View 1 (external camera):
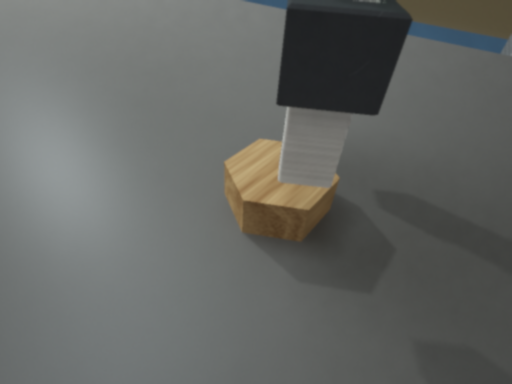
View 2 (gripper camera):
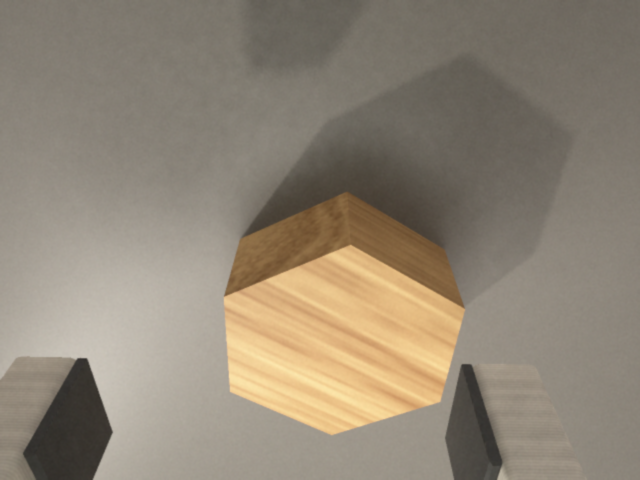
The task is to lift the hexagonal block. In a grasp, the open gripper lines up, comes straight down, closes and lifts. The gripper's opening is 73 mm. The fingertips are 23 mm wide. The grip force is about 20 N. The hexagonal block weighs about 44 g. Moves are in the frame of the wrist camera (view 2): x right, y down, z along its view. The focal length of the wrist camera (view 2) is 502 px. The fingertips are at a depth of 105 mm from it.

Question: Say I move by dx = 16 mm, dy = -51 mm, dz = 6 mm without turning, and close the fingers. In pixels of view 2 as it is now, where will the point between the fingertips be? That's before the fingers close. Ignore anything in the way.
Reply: (350, 157)

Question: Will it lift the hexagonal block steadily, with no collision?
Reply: No.

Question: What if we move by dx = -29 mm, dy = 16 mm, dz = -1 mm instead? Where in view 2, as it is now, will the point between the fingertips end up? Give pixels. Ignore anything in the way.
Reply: (134, 476)

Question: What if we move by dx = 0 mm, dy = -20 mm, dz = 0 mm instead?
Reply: (276, 301)

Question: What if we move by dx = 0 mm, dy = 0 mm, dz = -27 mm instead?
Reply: (260, 455)

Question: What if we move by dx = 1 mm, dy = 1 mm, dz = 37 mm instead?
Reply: (291, 362)

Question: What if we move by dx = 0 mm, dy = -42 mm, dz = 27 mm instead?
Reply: (285, 207)
